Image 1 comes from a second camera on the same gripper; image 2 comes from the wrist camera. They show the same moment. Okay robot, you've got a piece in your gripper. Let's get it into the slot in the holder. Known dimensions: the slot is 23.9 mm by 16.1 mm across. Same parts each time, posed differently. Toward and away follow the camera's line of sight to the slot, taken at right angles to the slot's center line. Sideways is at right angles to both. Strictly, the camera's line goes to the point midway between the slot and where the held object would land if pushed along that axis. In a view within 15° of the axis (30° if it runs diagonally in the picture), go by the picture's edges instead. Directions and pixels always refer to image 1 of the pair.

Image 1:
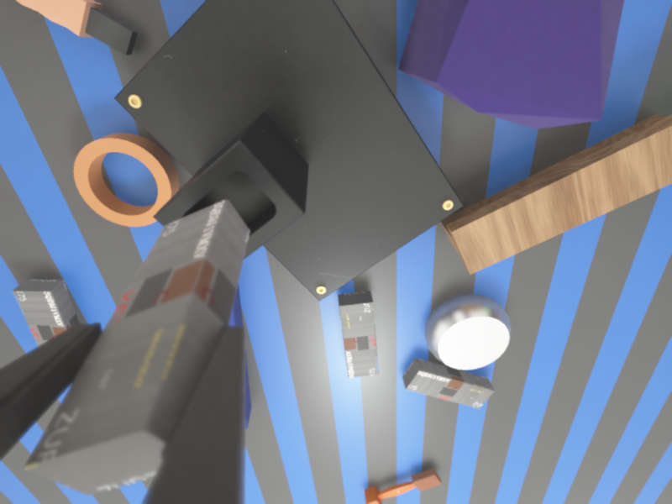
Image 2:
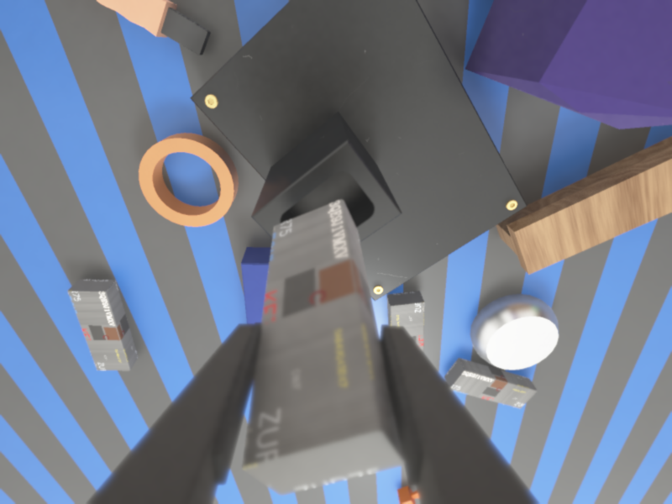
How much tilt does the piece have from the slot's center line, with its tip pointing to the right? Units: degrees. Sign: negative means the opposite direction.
-5
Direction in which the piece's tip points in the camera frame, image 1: [-0.06, -0.60, 0.80]

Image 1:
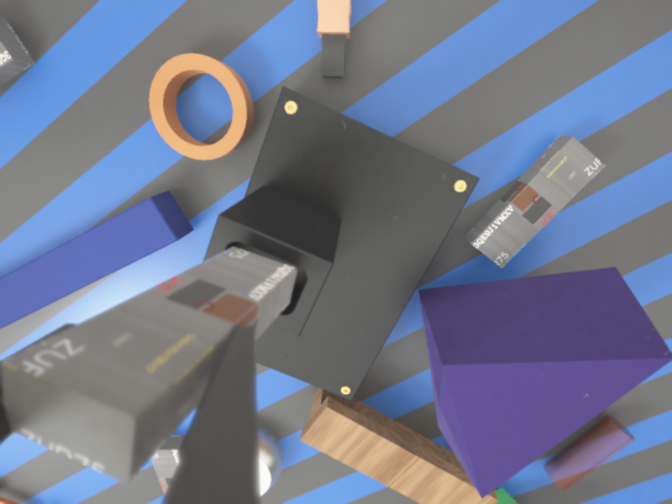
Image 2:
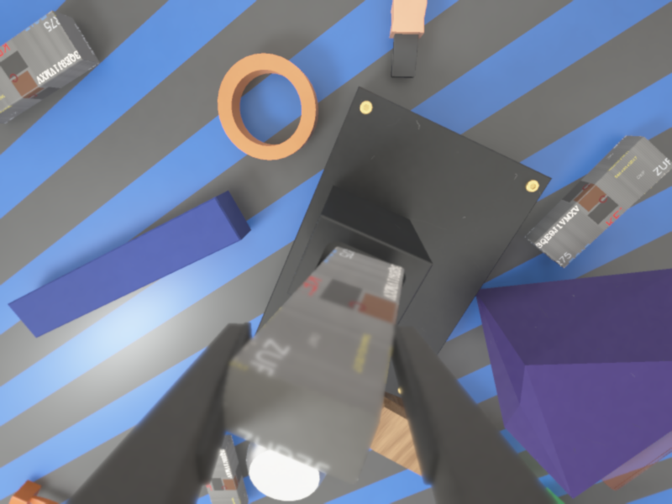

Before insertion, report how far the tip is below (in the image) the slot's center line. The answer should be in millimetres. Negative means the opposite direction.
-3.6

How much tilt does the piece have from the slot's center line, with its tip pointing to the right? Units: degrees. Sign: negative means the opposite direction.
10
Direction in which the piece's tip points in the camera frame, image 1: [0.23, -0.26, 0.94]

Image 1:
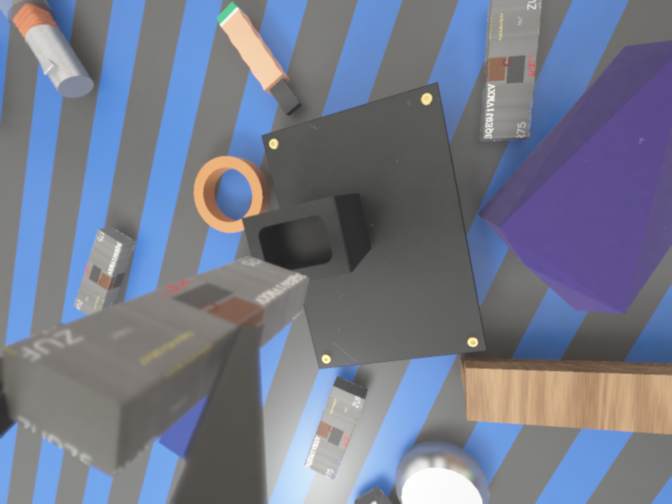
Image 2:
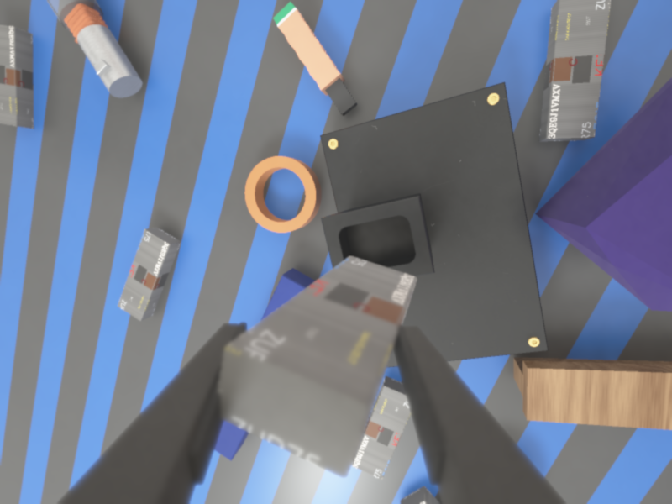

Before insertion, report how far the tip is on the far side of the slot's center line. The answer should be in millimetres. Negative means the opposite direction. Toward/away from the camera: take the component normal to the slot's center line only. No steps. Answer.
-0.1
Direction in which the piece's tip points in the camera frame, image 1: [0.31, -0.19, 0.93]

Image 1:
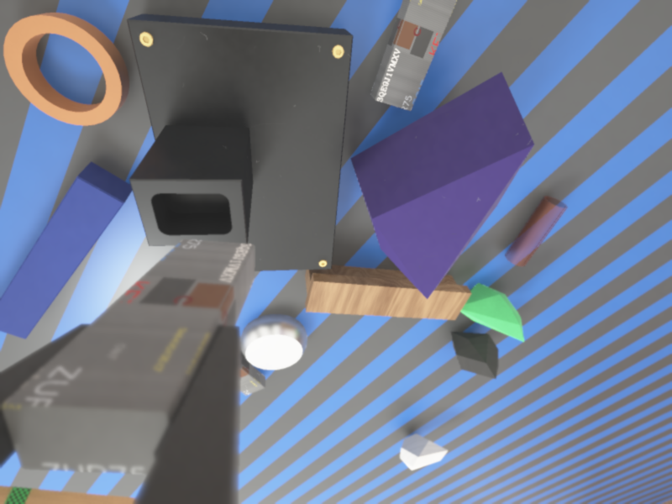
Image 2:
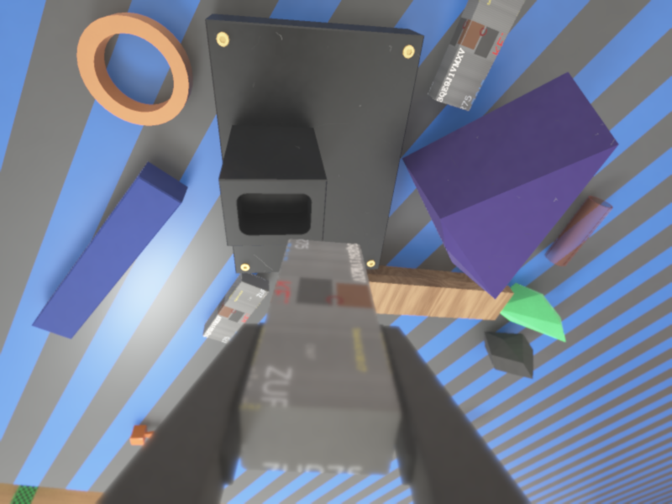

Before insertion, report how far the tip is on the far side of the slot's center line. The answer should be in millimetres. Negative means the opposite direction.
-9.0

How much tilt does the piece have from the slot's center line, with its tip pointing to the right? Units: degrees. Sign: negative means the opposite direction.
12
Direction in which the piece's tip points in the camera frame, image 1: [-0.02, -0.37, 0.93]

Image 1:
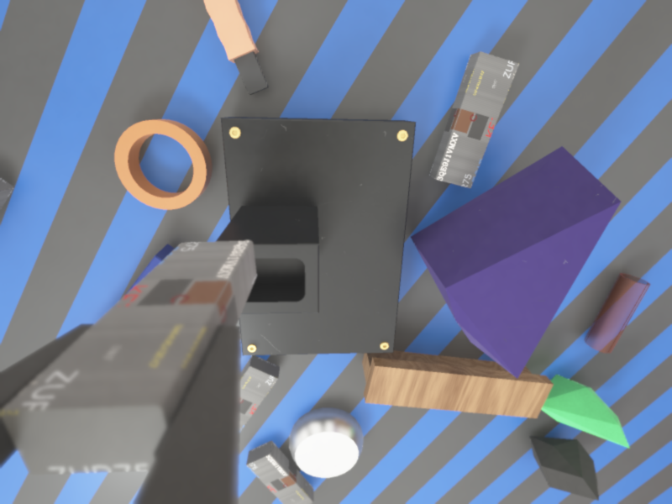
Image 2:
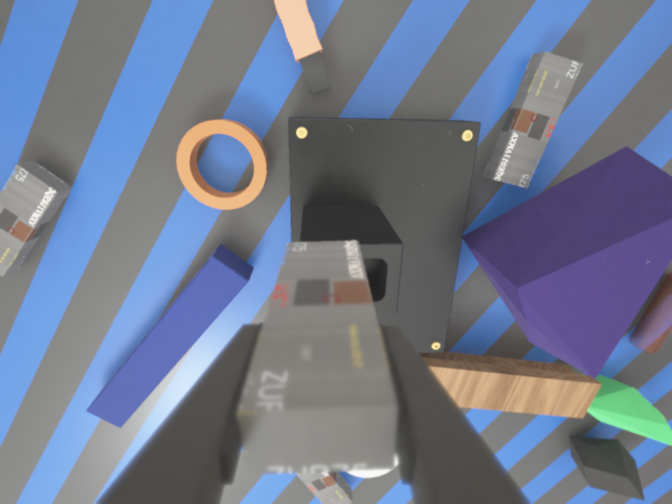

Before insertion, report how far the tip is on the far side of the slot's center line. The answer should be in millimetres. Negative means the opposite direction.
-10.7

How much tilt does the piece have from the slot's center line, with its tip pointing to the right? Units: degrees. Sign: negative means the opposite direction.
2
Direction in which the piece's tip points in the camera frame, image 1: [-0.02, -0.37, 0.93]
